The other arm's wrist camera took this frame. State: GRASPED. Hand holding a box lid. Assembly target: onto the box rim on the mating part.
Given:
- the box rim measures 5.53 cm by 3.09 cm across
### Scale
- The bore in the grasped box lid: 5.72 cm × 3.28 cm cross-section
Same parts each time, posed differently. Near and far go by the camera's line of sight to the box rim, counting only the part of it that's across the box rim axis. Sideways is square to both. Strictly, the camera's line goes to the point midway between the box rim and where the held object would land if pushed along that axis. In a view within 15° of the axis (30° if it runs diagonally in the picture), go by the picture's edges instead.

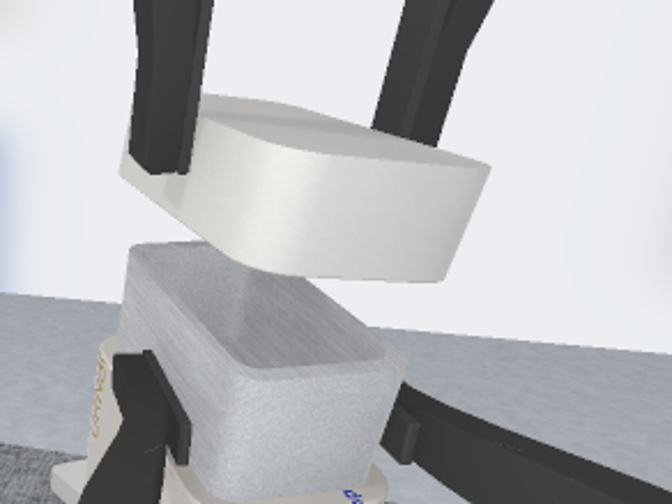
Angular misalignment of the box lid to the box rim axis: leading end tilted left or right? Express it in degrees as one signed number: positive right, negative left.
-4
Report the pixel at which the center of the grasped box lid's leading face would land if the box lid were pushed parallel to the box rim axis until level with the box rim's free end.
(240,289)
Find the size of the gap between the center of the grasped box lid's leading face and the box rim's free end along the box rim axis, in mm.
14.7

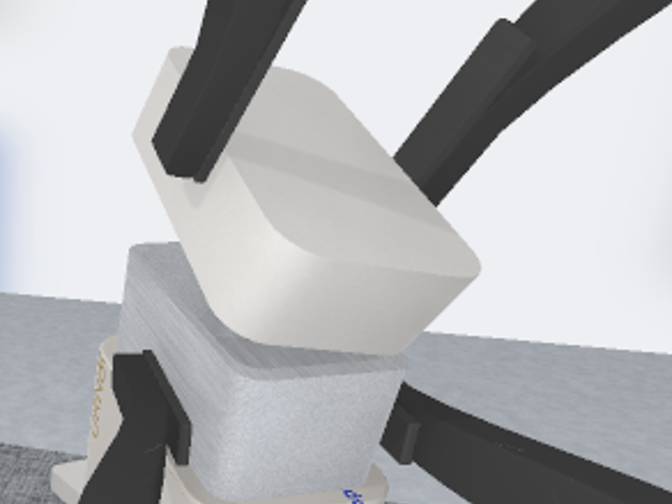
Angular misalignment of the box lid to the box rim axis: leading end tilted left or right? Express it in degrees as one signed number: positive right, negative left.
-19
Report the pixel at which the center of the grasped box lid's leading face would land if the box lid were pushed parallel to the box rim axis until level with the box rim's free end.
(240,290)
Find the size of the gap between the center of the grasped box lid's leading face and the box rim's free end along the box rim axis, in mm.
13.0

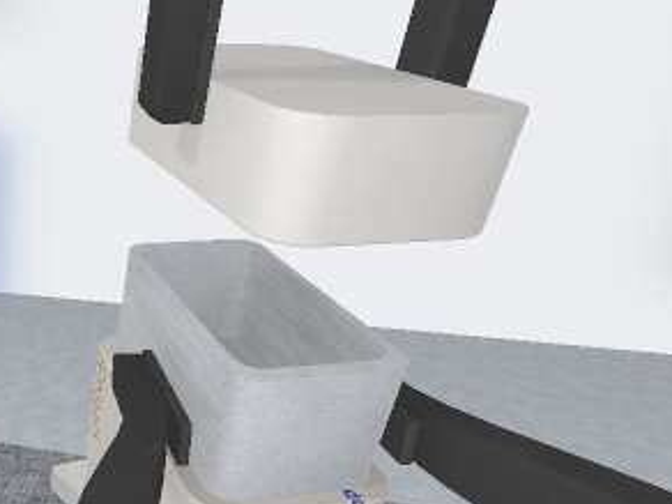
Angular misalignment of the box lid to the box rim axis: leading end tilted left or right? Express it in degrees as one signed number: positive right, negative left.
0
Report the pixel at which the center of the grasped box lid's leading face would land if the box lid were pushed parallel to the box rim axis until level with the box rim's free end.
(249,296)
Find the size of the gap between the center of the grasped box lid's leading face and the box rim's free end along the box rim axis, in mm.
23.3

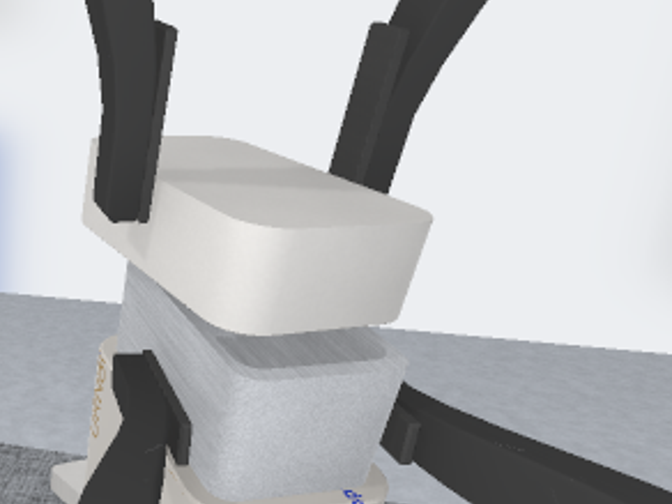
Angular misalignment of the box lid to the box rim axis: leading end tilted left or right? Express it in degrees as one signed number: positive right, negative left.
-1
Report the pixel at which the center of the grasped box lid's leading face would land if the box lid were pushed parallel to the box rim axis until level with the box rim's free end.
(214,282)
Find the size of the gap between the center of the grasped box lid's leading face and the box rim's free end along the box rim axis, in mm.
4.7

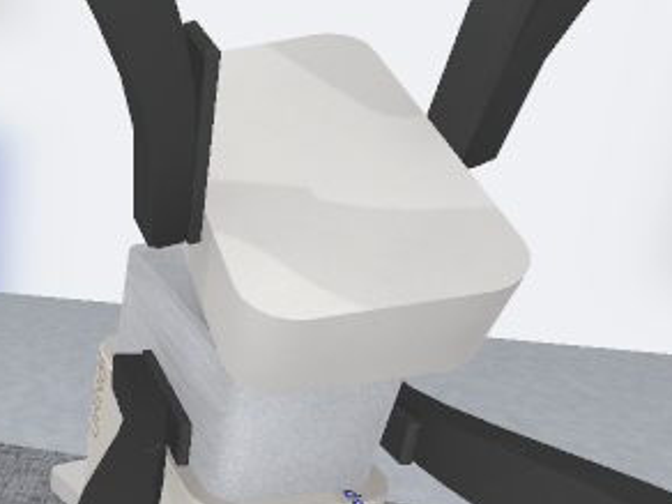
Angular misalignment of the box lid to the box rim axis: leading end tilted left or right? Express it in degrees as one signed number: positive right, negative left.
0
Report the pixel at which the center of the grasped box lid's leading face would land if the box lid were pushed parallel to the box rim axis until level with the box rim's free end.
(271,317)
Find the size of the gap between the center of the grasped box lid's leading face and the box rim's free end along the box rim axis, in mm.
15.7

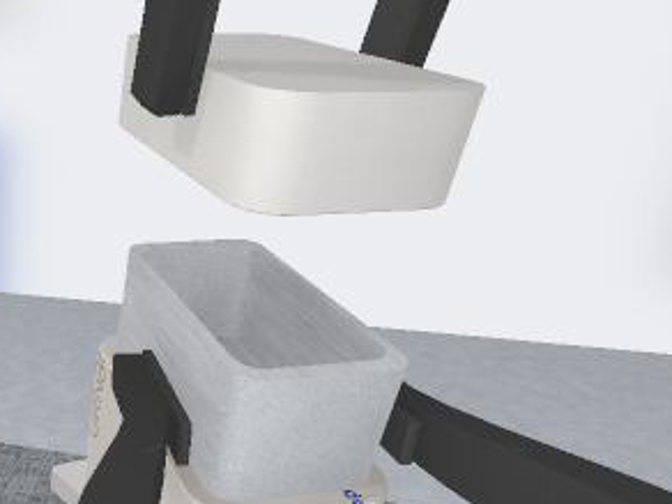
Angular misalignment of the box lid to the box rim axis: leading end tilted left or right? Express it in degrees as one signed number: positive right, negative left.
0
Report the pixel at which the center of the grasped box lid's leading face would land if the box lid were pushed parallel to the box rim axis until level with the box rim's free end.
(232,275)
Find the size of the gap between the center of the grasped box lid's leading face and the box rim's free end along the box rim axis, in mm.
24.2

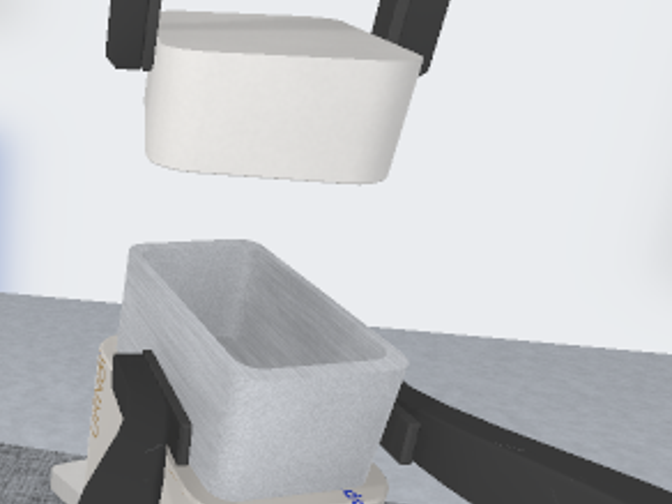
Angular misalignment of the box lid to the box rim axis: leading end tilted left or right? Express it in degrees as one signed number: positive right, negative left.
0
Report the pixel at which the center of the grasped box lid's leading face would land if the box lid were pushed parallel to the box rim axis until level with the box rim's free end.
(217,266)
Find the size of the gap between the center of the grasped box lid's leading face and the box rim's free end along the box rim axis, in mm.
27.8

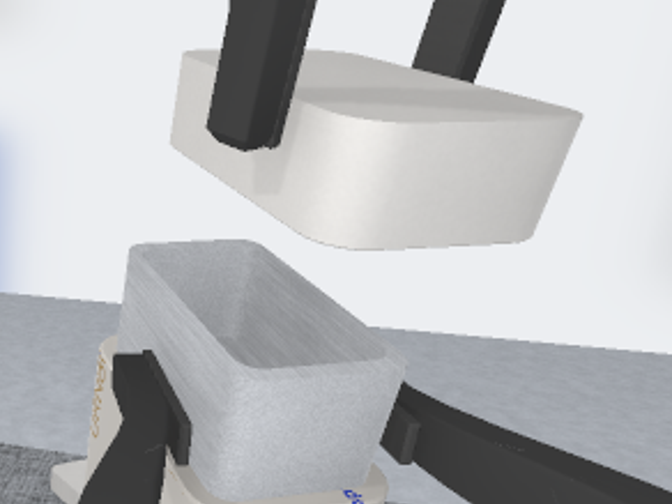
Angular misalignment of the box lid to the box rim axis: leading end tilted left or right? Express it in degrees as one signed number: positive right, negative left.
0
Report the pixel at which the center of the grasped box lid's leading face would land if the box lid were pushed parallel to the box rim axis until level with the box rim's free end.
(291,294)
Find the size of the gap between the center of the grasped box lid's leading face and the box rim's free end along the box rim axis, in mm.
22.3
